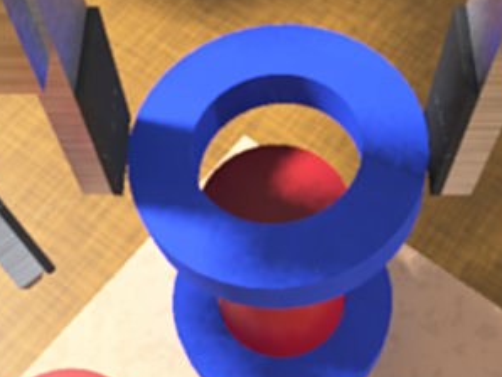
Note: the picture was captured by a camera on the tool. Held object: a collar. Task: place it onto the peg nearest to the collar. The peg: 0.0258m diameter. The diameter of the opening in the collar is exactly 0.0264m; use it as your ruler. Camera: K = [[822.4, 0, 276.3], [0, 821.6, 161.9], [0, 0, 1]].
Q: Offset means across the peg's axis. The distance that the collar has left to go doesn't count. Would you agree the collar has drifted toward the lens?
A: No

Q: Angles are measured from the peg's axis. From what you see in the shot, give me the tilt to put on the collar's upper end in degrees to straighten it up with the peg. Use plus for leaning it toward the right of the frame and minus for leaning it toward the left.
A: 2.7°

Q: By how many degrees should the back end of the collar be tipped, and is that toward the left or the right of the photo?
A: 2.7°, toward the right.

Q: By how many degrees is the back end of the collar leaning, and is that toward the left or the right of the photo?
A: 2.7°, toward the left.

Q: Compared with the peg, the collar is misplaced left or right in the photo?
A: Right

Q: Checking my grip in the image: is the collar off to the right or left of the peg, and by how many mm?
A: Right, 1.7 mm

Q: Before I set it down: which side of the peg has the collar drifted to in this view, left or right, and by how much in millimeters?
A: Right, 1.7 millimeters
